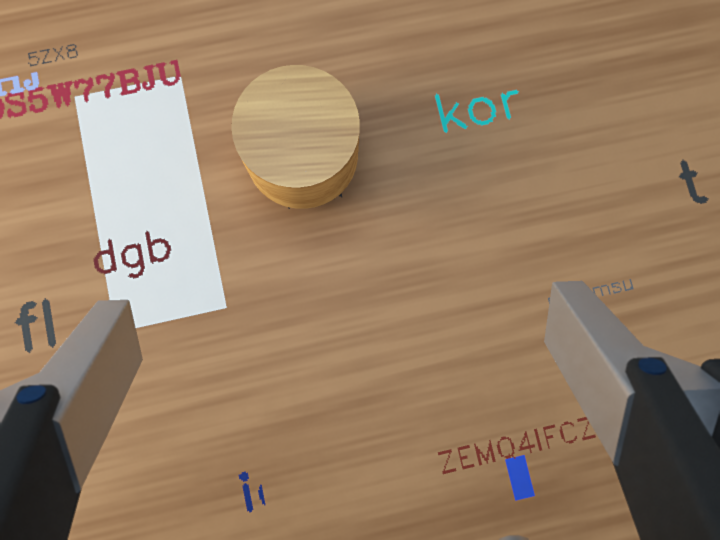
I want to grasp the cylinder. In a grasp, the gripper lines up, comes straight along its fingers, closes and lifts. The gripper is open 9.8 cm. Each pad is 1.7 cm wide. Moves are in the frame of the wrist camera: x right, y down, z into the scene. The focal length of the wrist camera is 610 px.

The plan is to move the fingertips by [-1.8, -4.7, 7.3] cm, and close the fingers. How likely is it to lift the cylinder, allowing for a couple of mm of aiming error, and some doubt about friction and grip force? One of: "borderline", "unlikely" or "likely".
borderline
